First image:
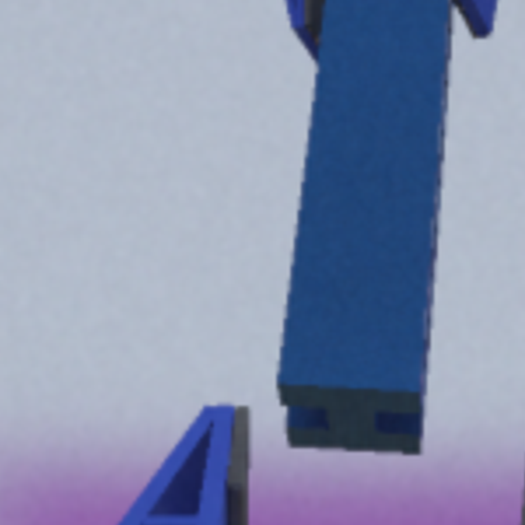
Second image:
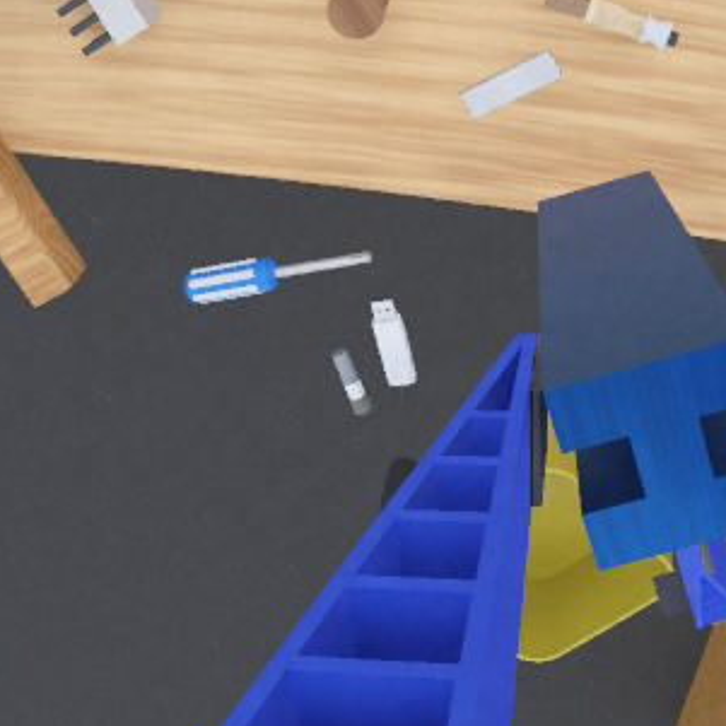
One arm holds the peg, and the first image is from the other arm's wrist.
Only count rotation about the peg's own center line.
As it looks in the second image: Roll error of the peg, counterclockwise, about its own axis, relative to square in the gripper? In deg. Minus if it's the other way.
17
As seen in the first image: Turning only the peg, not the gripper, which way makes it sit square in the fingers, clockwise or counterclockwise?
counterclockwise
